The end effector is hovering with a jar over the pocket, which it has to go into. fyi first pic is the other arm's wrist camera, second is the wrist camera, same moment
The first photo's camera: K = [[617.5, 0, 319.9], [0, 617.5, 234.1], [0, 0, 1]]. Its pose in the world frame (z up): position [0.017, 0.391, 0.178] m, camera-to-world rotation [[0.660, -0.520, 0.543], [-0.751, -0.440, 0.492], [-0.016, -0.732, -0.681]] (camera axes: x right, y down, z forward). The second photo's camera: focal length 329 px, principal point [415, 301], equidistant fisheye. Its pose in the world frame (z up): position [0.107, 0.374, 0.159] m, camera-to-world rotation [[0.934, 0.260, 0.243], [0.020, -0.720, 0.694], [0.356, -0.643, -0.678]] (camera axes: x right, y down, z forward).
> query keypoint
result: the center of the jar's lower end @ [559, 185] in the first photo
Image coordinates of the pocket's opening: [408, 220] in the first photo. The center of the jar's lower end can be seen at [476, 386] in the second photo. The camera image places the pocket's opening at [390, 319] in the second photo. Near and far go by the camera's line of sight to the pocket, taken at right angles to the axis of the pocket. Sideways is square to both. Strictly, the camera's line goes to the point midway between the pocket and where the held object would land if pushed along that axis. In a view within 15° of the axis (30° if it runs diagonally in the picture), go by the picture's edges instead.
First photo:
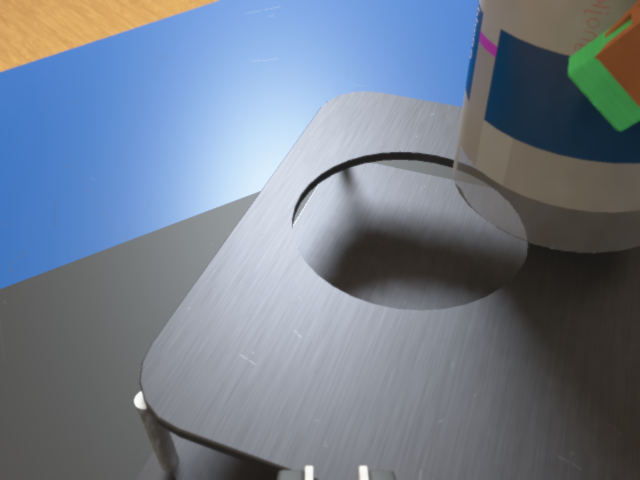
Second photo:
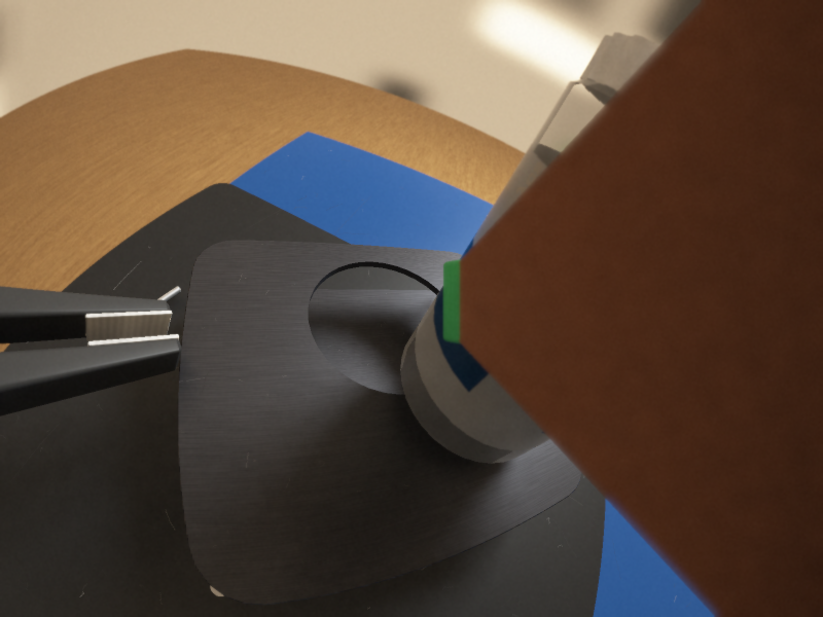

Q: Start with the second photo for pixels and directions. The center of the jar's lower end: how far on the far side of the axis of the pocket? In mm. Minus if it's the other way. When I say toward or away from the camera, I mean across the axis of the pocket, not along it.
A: -9.0

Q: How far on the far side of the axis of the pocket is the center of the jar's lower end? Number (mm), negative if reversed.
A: -9.0

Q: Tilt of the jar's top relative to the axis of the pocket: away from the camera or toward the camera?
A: away

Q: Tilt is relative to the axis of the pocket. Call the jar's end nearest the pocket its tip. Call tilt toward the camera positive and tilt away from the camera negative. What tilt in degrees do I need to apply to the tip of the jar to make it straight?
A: -2°

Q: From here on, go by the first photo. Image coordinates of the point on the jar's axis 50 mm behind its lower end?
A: [611, 10]

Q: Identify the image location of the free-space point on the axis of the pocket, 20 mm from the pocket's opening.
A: [415, 163]

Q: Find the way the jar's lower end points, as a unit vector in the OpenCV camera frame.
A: [0.01, 0.75, 0.66]

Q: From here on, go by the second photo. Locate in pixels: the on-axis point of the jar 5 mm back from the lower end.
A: [483, 379]

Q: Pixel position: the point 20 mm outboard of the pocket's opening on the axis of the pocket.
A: [407, 285]

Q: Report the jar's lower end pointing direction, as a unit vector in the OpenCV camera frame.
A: [-0.38, 0.65, 0.66]

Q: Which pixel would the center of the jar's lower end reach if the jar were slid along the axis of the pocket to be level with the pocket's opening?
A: [466, 395]

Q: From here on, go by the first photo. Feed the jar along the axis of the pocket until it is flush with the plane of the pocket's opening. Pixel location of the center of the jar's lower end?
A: [552, 206]
